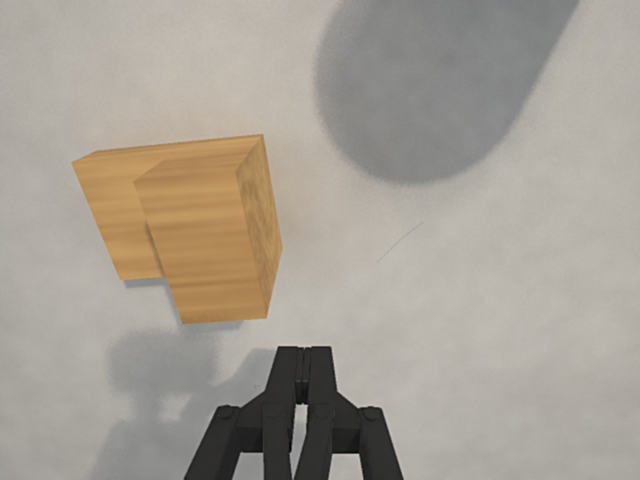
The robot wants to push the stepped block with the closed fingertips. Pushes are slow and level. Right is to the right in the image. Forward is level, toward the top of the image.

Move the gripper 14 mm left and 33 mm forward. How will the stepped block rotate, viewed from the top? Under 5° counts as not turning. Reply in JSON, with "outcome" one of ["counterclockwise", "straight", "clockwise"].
{"outcome": "counterclockwise"}
